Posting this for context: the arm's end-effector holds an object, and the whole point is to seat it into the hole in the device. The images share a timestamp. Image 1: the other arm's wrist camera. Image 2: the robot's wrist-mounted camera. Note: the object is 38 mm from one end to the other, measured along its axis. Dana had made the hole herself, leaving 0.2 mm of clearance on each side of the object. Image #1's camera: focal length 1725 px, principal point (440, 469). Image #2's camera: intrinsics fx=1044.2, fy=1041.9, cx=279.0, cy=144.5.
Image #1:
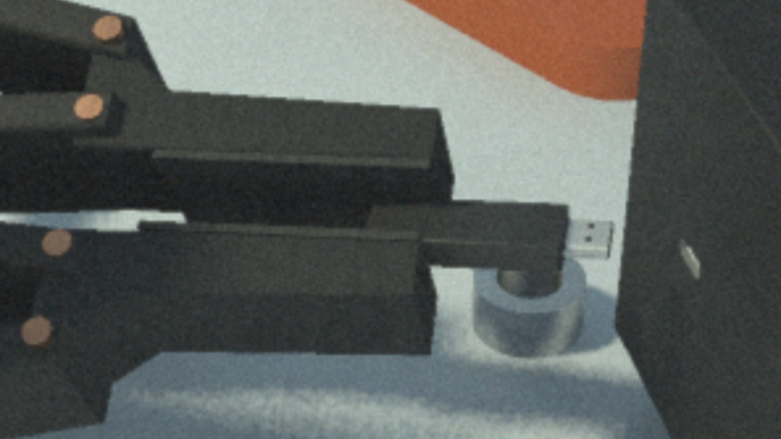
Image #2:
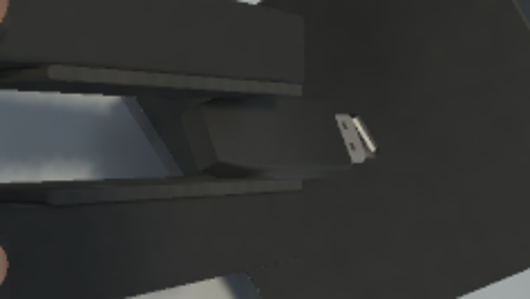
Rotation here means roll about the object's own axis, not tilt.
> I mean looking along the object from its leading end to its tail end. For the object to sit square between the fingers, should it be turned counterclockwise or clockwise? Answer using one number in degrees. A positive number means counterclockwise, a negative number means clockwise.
24

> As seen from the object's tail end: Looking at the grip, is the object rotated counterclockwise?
yes

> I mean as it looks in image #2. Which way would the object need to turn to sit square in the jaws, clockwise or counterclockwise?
clockwise

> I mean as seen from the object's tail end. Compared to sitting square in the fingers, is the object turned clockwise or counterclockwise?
counterclockwise
